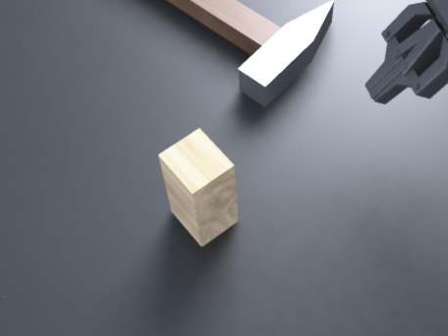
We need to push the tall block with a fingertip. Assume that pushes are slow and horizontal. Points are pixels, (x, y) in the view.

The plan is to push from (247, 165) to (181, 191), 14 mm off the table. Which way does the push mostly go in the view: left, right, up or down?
left

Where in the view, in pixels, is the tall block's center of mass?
(200, 189)

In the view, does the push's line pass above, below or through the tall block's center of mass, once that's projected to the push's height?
Above it

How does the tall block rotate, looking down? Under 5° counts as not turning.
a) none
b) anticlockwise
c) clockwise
b
